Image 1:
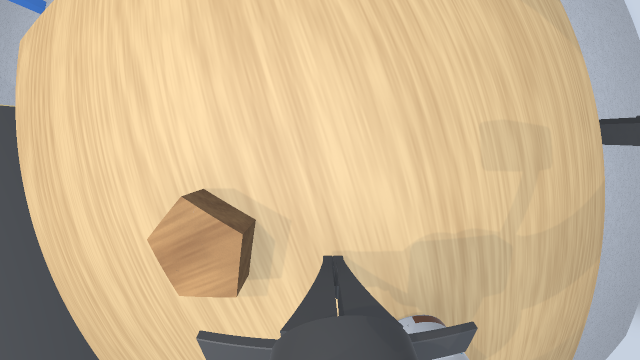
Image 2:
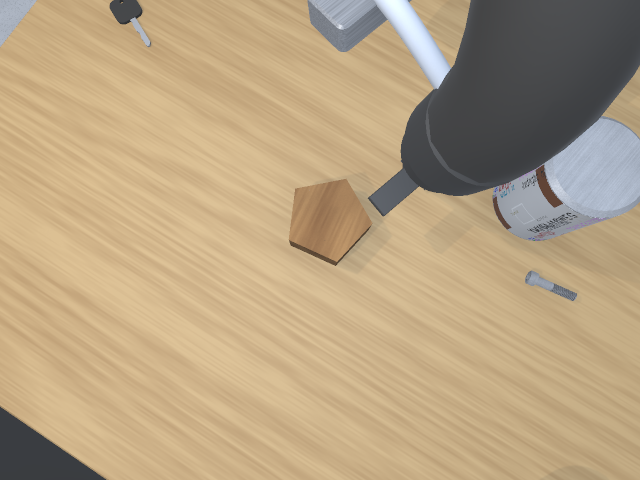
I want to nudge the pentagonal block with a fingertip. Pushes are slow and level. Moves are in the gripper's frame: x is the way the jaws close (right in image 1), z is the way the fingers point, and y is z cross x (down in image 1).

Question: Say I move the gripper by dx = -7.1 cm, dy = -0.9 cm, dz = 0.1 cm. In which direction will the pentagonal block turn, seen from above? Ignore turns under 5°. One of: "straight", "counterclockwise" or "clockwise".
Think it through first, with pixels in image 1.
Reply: The push goes from (332, 261) to (230, 246).
In image 1, it goes mostly left.
The center of mass is at (204, 246). Projected to the push's height, it's at (209, 242).
The push's line passes through the center of mass.
Pushing left, through the center of mass, slides it with almost no turn.
Answer: straight
